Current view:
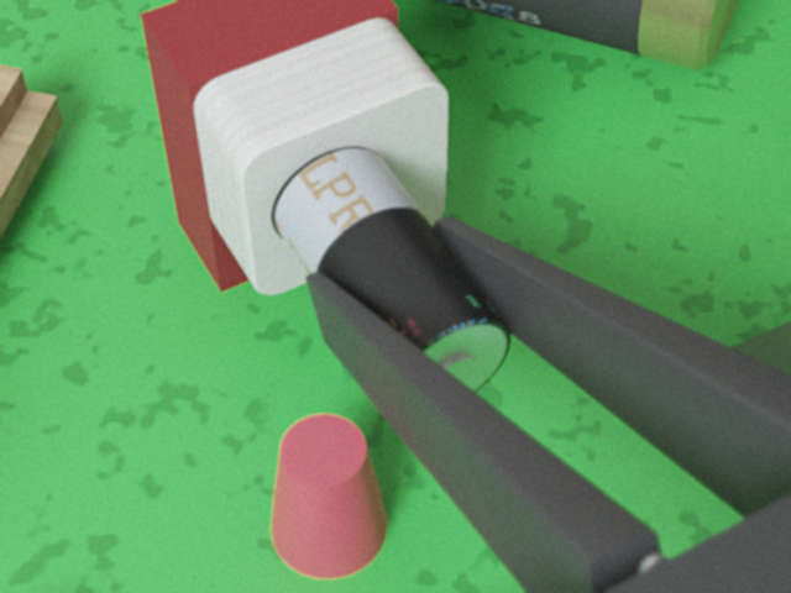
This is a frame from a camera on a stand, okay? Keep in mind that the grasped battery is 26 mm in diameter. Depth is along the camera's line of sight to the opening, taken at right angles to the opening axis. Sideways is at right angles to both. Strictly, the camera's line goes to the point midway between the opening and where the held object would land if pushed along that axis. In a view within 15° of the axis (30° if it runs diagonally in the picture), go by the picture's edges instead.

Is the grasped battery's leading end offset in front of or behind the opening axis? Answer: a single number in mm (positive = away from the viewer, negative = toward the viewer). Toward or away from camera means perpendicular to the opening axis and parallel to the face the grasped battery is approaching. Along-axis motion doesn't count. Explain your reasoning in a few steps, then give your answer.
Tip at (331, 196), opening at (329, 196)
Gap along the axis ≈ 2.1 mm
Pushed straight in, it lands at (326, 189)
Its miss has a component of 6.3 px toward the viewer
Scale that way ≈ 2.94 px/mm
Offset = 6.3 / 2.94 = 2.1 mm
Answer: -2.1
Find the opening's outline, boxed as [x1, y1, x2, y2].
[270, 145, 385, 243]
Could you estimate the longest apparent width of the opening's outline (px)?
129 px
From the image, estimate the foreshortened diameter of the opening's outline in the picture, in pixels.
79 px
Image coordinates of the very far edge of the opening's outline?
(351, 227)
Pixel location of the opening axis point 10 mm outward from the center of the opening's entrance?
(351, 227)
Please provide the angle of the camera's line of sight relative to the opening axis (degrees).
53°
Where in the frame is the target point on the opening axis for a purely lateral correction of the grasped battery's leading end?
(333, 202)
